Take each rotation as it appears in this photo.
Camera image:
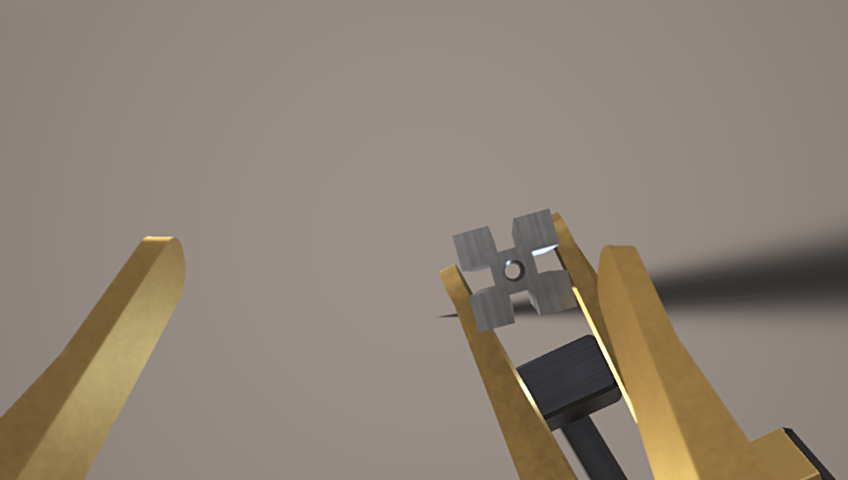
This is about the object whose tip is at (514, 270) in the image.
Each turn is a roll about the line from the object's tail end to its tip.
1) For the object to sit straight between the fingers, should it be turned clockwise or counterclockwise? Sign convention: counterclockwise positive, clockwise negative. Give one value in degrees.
12
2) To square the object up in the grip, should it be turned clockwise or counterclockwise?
Counterclockwise
